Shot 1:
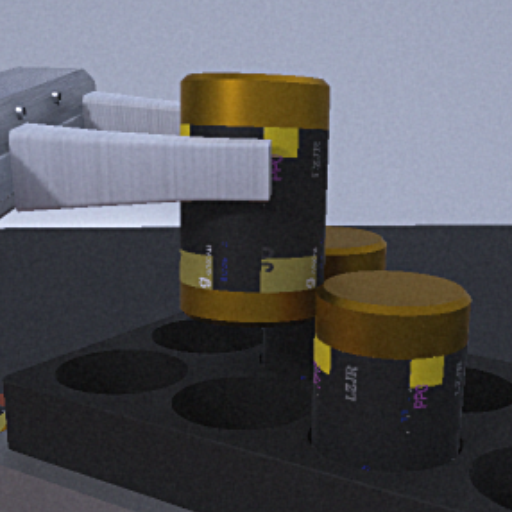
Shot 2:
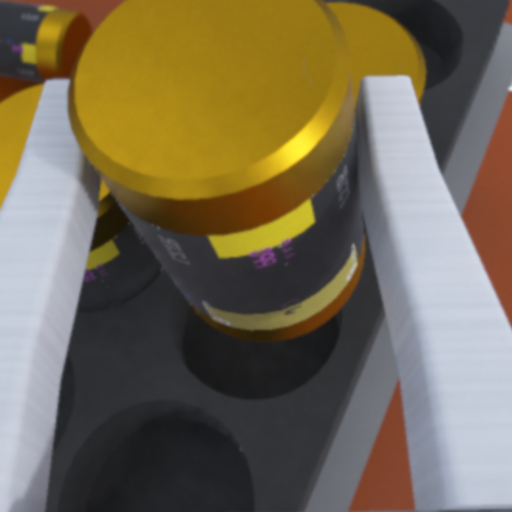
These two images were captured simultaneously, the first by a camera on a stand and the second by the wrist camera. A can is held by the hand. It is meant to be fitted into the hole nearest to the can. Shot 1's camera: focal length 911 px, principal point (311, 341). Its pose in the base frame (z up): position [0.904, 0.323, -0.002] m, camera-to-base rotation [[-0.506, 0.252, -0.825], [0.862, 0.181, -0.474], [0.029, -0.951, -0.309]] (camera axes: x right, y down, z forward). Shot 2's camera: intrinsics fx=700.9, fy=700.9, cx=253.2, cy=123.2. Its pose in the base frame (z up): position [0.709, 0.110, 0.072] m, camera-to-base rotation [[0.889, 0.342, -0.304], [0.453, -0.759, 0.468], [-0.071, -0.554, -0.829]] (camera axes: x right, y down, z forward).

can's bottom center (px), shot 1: (251, 314)
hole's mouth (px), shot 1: (242, 401)
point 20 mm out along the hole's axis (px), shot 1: (243, 344)
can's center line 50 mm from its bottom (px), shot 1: (254, 154)
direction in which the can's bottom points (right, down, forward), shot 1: [-0.03, 0.97, 0.22]
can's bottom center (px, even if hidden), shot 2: (269, 249)
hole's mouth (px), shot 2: (255, 309)
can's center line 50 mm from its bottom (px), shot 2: (230, 139)
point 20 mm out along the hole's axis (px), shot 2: (249, 282)
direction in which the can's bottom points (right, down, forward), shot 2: [0.16, 0.55, 0.82]
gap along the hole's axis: 32 mm
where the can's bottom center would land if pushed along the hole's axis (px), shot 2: (275, 296)
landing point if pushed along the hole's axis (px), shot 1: (250, 408)
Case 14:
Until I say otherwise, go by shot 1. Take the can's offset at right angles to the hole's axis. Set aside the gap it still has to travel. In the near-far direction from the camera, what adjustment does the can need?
Move it farther from the camera.
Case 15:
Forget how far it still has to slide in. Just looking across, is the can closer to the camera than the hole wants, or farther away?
closer
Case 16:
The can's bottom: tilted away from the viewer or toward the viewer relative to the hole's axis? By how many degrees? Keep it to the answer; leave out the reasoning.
toward, 5.2°
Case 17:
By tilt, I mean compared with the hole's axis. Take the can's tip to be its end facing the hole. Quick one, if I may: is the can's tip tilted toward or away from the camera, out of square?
Toward
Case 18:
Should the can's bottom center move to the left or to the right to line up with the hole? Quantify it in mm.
left, 3 mm
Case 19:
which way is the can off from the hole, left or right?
right
